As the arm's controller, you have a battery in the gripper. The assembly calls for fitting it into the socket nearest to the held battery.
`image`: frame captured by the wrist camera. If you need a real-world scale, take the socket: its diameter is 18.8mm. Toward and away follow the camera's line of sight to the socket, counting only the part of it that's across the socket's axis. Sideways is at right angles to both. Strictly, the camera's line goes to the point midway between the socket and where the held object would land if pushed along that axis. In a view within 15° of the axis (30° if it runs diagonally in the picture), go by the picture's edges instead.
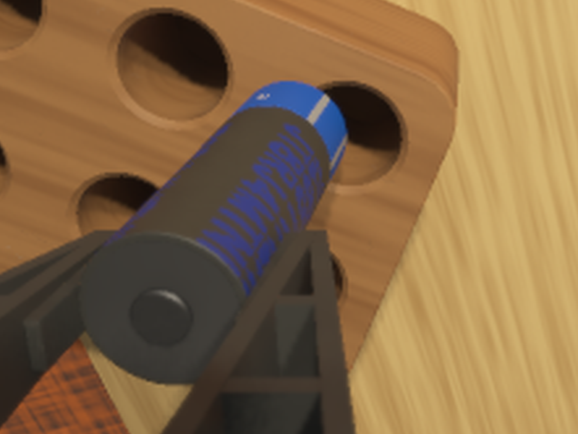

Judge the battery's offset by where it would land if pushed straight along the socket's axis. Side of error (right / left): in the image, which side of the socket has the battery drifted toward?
Left

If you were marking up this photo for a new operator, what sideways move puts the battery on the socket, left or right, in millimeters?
Right, 8.9 mm

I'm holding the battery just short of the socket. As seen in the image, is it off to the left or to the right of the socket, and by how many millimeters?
To the left, 8.9 mm

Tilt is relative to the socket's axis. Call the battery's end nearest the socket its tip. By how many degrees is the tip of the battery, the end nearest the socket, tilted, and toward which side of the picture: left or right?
3° to the right

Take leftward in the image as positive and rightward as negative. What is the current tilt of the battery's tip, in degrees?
-3°

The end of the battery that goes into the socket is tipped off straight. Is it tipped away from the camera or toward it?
away
